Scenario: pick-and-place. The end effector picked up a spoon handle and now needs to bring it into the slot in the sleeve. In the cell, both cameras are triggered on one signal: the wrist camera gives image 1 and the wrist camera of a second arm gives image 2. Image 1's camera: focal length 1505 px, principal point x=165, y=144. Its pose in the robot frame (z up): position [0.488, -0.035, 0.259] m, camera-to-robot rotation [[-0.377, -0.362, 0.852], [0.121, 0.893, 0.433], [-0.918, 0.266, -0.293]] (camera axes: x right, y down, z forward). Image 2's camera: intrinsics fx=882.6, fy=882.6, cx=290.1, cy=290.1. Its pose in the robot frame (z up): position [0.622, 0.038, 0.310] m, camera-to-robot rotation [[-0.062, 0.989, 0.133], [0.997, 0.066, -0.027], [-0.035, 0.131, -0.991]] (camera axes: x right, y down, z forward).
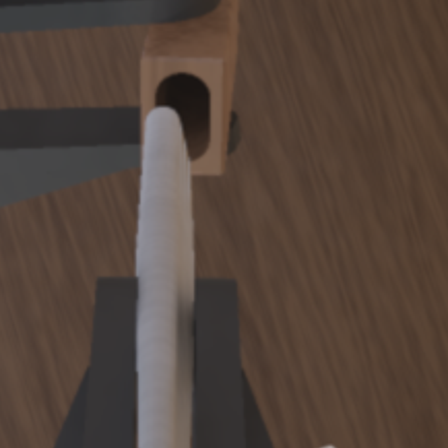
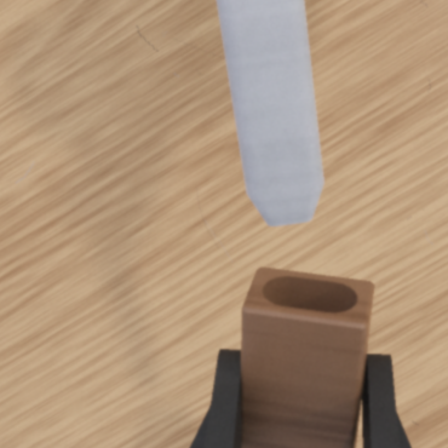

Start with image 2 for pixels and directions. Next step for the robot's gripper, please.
Tilt the spoon handle's tail end 9° right and 6° to the near side, pivoting on its leading end. Turn it 14° clockwise, as seen from its tail end. Shift the spoon handle 2.8 mm right. Then guide it straight in.

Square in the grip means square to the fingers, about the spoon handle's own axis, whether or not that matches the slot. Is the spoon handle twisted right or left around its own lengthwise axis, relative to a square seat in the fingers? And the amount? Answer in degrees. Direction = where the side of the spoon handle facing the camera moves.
Right, 14°

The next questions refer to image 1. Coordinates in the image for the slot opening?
x=182, y=118

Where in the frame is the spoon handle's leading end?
x=168, y=135

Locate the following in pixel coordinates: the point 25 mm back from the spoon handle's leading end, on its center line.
x=167, y=210

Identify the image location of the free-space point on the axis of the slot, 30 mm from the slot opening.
x=160, y=250

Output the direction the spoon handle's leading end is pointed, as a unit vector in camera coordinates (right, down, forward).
[0.01, -0.28, 0.96]

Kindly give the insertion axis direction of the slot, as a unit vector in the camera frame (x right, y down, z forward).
[0.08, -0.44, 0.89]

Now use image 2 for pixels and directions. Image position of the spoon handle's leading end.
x=289, y=220

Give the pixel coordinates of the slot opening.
x=309, y=294

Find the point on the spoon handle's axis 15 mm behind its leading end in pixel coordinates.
x=272, y=90

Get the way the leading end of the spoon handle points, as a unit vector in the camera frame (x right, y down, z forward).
[0.12, 0.87, 0.48]

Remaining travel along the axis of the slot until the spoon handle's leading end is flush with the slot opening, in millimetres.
10.2 mm

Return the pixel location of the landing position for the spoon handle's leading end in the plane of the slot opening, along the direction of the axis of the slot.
x=286, y=294

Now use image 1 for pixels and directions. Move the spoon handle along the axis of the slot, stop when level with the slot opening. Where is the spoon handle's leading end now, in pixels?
x=175, y=96

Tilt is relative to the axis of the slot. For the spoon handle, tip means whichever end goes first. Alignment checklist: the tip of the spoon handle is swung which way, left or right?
left
